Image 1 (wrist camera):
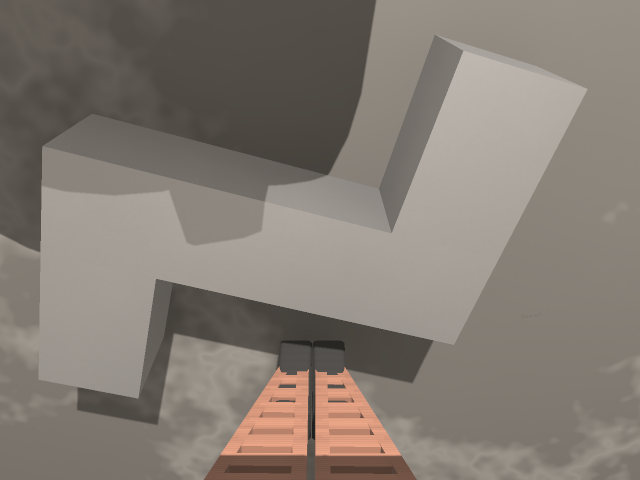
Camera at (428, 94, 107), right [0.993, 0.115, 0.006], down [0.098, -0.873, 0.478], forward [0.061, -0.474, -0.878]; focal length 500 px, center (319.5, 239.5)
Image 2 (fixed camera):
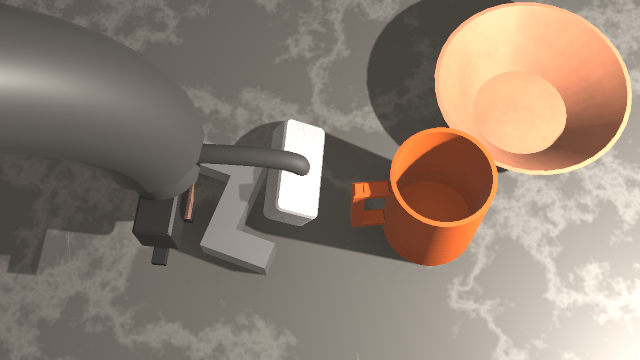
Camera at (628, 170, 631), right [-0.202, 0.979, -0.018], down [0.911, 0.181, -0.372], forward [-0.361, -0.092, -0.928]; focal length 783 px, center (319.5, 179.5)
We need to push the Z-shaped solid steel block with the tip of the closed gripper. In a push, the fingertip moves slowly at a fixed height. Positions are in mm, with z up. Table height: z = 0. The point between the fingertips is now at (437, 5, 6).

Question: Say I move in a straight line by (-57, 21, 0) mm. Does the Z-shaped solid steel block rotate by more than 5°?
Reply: Yes

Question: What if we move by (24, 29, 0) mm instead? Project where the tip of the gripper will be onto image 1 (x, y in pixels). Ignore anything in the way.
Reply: (423, 267)

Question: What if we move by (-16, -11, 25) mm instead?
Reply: (235, 459)

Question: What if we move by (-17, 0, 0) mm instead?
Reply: (245, 348)
